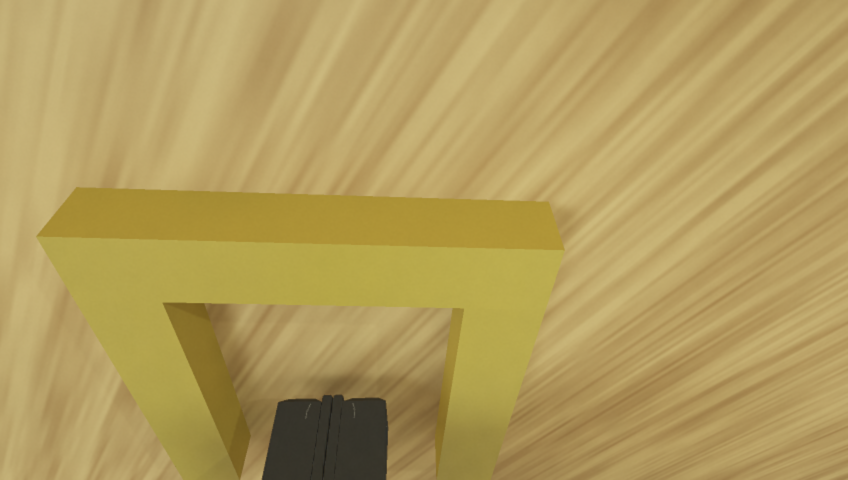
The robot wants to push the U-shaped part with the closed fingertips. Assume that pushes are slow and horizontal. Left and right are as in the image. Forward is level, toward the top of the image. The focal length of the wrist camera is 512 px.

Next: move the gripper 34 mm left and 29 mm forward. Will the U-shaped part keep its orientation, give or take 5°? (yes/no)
no

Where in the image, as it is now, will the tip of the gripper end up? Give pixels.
(151, 336)

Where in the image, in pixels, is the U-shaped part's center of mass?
(328, 345)

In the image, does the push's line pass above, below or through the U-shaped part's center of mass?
Below it
